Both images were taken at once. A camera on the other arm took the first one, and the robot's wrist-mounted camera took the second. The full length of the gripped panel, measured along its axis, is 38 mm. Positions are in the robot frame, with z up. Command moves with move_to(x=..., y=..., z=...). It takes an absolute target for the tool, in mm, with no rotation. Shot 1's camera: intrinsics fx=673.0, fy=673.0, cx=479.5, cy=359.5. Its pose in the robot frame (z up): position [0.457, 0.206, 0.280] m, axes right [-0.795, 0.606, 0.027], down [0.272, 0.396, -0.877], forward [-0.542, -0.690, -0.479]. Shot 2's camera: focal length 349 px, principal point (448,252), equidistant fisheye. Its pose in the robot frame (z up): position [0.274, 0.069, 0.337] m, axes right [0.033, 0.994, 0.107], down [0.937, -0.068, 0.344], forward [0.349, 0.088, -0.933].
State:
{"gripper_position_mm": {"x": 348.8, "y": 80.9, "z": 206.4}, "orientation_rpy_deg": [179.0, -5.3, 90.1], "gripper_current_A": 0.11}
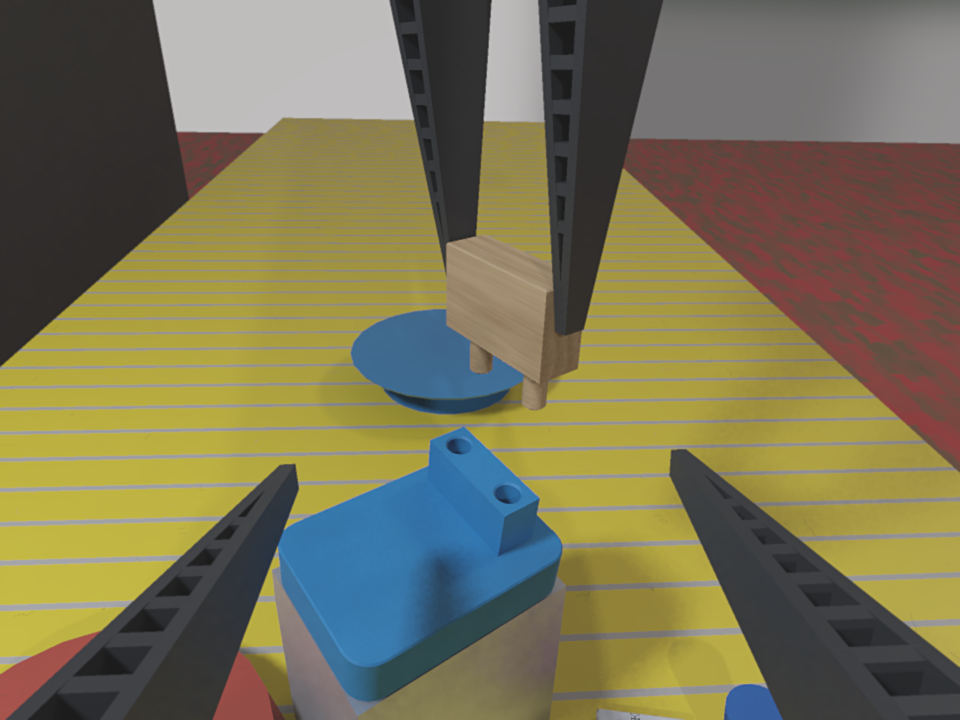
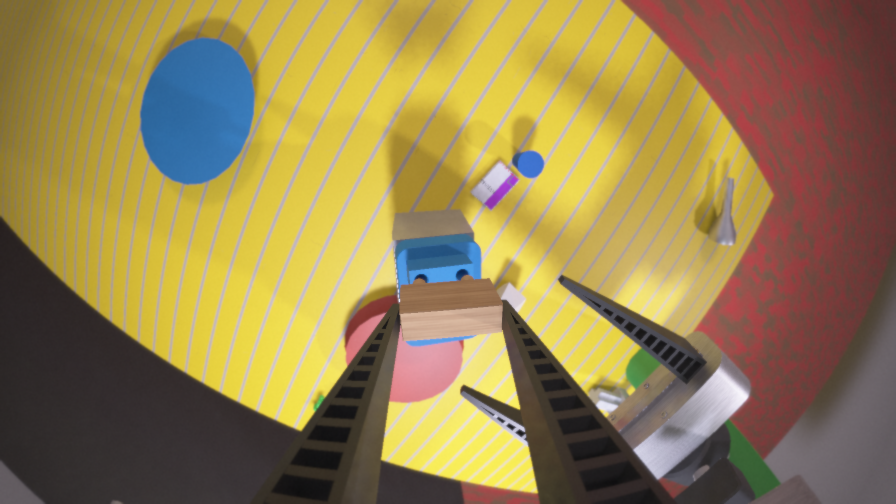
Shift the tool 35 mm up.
move_to(x=348.8, y=80.9, z=241.4)
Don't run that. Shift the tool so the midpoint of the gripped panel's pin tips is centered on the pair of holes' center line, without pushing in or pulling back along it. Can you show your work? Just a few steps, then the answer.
Now at {"x": 348.8, "y": 80.9, "z": 206.4}
Move by {"x": 8.6, "y": 4.1, "z": -0.5}
x: 348.8 + 8.6 = 357.4
y: 80.9 + 4.1 = 85.0
z: 206.4 - 0.5 = 205.9
=> move_to(x=357.4, y=85.0, z=205.9)
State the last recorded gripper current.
0.11 A
